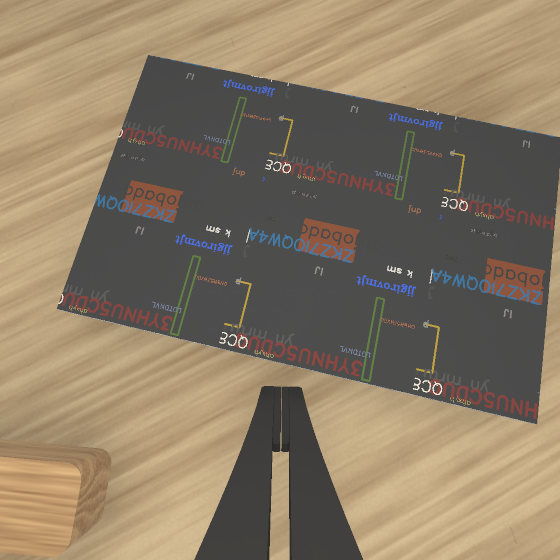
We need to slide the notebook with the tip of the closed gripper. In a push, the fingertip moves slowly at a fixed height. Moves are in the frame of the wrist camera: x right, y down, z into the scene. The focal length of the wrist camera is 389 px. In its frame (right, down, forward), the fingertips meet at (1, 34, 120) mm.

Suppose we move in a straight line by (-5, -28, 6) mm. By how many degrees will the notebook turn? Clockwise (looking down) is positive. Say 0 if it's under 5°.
9

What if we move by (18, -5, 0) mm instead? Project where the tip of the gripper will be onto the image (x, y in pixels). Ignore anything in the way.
(338, 373)
